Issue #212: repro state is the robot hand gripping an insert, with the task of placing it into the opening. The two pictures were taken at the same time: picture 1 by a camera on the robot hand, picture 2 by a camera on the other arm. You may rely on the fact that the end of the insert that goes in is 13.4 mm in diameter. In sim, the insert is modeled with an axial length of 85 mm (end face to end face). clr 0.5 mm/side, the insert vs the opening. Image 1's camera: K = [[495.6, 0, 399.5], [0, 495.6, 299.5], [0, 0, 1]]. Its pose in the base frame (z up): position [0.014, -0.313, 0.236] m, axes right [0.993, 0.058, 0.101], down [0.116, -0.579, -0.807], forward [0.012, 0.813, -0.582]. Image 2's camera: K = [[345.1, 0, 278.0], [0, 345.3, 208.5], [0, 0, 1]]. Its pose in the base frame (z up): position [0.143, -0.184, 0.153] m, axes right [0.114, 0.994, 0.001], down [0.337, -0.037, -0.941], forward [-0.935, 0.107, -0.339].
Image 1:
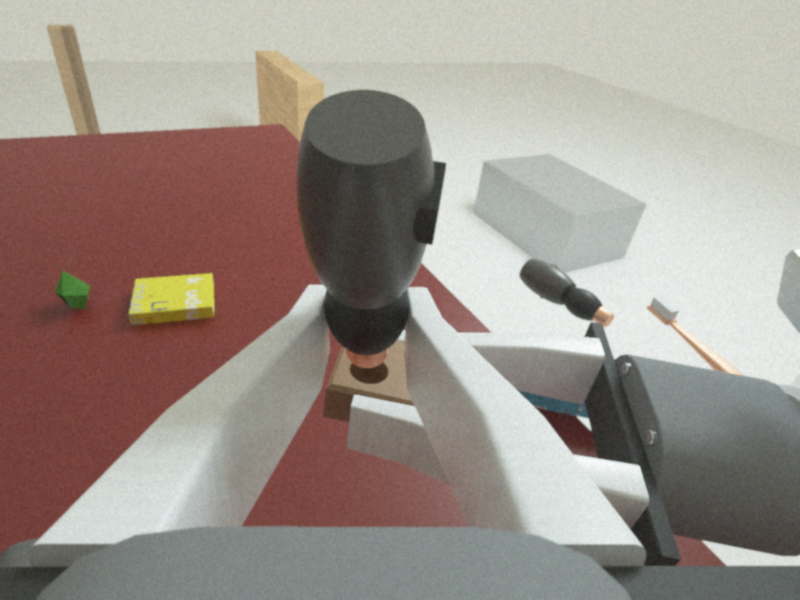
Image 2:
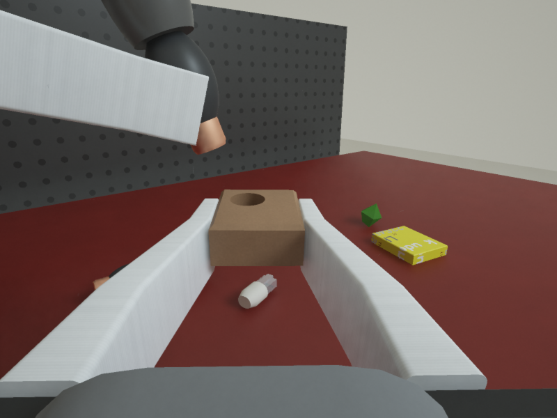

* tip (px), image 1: [367, 351]
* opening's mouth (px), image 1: [369, 369]
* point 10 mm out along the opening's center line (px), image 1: [372, 349]
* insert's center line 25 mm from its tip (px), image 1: [366, 308]
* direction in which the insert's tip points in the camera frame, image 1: [-0.05, 0.57, 0.82]
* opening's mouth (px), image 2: [247, 199]
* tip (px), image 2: [211, 148]
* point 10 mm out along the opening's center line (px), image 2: [247, 175]
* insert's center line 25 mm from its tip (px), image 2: [183, 83]
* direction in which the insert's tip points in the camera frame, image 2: [0.33, 0.88, 0.33]
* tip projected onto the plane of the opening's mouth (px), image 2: [214, 198]
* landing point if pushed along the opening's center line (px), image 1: [359, 396]
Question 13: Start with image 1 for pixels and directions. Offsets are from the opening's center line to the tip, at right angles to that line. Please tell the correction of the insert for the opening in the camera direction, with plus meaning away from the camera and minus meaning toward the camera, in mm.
+13.7 mm
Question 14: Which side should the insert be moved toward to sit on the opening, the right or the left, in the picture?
right
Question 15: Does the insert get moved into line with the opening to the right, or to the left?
right
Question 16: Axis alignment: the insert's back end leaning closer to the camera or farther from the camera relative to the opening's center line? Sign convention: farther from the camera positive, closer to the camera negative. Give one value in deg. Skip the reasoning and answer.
-20
